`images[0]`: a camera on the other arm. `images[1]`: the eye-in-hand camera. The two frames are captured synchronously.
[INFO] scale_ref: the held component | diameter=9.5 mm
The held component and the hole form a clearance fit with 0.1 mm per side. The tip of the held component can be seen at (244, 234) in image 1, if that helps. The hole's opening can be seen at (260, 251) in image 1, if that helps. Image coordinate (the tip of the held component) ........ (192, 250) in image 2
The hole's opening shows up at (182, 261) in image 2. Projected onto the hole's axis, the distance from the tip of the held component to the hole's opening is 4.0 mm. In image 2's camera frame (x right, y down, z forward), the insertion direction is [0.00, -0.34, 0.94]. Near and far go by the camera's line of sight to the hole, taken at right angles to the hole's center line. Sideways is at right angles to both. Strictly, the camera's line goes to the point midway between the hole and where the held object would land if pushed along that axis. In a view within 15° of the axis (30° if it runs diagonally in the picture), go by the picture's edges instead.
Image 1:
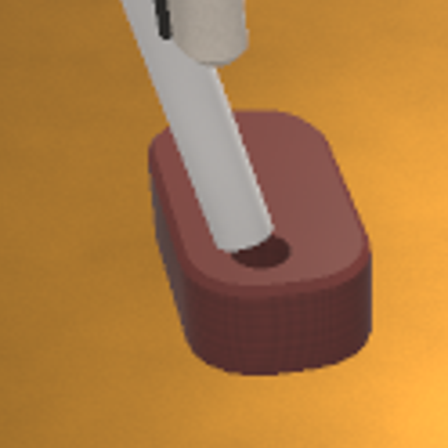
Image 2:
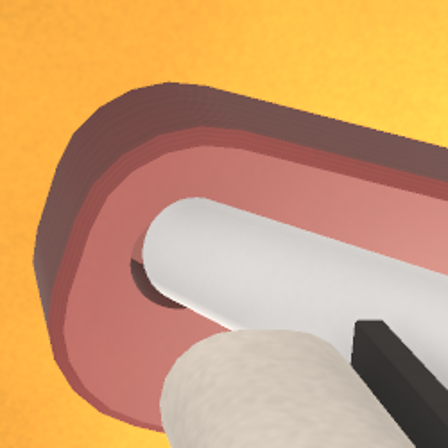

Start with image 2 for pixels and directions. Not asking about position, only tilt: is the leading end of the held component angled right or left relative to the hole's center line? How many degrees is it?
Left, 17 degrees
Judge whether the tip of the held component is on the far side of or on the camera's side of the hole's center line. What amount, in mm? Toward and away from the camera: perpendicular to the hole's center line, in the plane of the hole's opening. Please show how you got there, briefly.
Image 2: leading end at (192, 250), hole at (182, 261)
Image 1: leading end at (244, 234), hole at (260, 251)
Let g be the gap along the axis, d the offset away from image 2's camera, and s the offset to the right in image 2
s ≈ 1.2 mm
In image 2 it looks -0.5 mm out along the axis: 0.43 g + 0.9 d - 0.01 s = -0.5
In image 1 it looks 2.6 mm out along the axis: 0.82 g + 0.46 d + 0.34 s = 2.6
Solving: g = 4.1 mm, d = -2.5 mm
So: Camera's side, 2.5 mm
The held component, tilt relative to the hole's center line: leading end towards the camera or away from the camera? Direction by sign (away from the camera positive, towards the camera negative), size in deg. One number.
4
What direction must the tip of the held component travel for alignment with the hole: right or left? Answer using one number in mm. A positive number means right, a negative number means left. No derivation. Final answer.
-1.2
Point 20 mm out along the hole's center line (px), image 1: (254, 142)
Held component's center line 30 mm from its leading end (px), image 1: (178, 59)
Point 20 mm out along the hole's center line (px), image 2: (232, 359)
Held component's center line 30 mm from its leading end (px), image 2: (386, 330)
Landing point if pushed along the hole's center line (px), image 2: (183, 233)
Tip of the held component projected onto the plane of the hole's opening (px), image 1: (245, 255)
